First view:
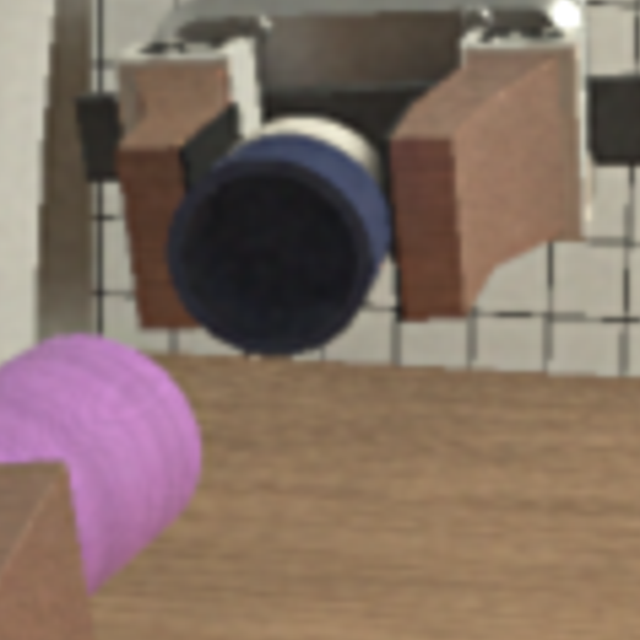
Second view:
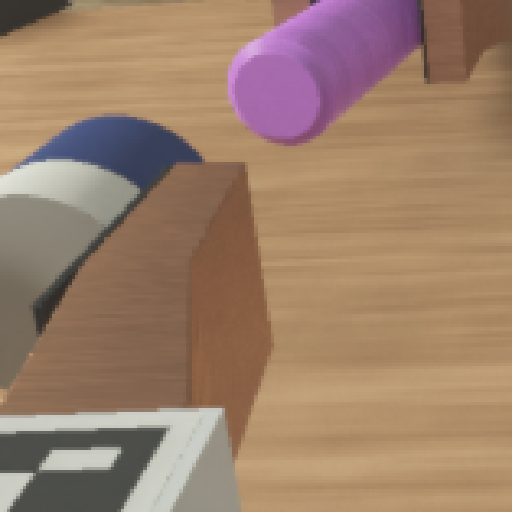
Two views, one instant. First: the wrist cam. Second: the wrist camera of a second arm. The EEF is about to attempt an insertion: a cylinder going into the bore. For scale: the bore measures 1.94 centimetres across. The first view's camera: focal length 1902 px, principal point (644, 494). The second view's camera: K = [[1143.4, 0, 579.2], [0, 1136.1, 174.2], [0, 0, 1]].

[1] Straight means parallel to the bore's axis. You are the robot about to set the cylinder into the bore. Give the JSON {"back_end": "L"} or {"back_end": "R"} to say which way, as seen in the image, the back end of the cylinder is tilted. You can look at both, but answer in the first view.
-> {"back_end": "L"}
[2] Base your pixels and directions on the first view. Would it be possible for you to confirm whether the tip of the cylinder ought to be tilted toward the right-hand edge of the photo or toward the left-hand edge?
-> It ought to be tilted toward the left-hand edge.
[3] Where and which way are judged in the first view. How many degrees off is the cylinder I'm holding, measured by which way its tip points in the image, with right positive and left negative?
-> 10°
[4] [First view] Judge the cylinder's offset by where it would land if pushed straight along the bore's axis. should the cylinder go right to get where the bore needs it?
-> yes
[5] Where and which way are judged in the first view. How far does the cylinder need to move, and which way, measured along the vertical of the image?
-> 2.4 mm toward the top
